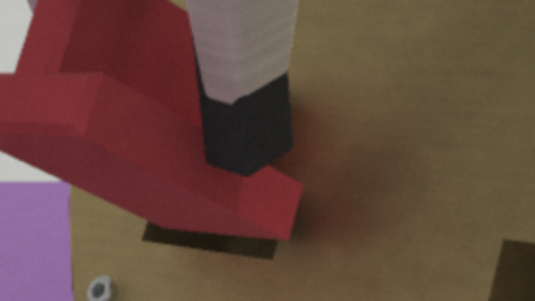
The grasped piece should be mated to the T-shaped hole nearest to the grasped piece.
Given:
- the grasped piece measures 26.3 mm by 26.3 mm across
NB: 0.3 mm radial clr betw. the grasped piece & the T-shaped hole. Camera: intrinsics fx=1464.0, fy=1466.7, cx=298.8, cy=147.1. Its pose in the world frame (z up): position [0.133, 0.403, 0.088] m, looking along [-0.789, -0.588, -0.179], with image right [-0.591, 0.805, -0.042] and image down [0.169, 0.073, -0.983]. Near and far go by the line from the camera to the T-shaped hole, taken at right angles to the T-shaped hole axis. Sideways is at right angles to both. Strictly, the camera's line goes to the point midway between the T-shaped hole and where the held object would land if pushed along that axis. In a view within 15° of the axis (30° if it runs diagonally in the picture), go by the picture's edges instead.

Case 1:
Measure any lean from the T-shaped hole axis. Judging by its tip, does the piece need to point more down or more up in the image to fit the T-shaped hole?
down

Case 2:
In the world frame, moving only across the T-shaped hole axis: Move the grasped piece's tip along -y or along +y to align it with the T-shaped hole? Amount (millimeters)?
-y, 5 mm

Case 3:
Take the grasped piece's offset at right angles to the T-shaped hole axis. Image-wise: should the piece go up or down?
Down

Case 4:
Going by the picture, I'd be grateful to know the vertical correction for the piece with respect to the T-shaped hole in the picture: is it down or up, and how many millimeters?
Down, 4 mm
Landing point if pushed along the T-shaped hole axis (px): (255, 160)
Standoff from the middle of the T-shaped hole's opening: 1 mm

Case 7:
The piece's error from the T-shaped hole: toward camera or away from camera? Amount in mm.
Toward camera, 4 mm.

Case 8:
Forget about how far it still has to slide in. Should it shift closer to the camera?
No
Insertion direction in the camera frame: [0.53, 0.37, 0.77]
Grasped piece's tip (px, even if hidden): (250, 156)
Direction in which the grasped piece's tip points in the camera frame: [0.60, 0.35, 0.72]

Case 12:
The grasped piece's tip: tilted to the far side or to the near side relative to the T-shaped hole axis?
Near side

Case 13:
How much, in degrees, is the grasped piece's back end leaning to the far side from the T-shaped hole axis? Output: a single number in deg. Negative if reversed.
3.8

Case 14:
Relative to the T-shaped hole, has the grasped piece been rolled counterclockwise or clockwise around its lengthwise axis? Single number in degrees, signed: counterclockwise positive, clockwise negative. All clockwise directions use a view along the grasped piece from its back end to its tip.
0.6

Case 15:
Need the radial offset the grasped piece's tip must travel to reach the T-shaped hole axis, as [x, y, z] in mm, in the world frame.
[1.1, -4.6, -1.8]
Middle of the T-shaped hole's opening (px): (229, 170)
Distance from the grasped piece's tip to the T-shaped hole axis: 5 mm
